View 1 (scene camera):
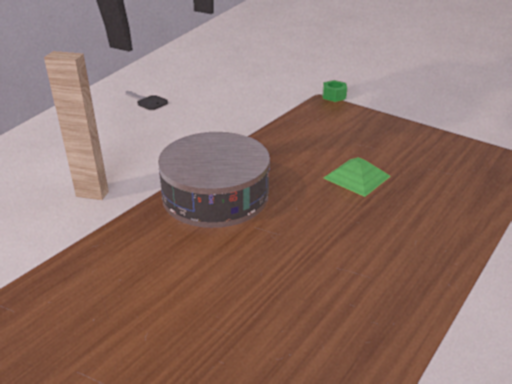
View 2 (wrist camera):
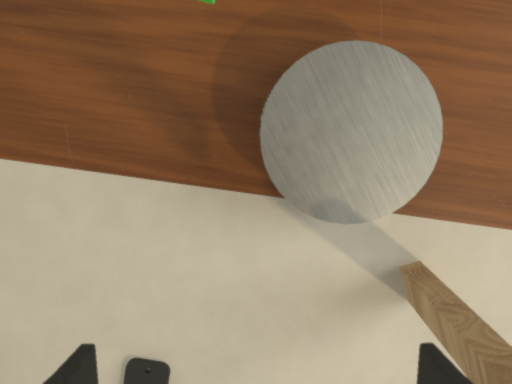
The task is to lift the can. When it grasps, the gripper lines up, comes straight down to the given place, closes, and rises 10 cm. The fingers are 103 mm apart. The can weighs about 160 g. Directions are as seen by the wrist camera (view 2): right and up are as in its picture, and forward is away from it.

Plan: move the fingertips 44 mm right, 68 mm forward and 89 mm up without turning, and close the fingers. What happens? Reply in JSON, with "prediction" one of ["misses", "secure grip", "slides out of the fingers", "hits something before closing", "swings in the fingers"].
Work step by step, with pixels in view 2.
Open fingertips: (241, 126) and (455, 125)
Their height above the table: 27 mm
Way in: clear.
The fingers overlap it by 8 mm from their tips.
Width at the pads: 84 mm
Once gripped, the pads press on it head-on.
Weight: about 160 g
Center of mass: (343, 134), 4 mm horizontally from the middle of where it's gripped
The pads can hold that.
Answer: {"prediction": "secure grip"}
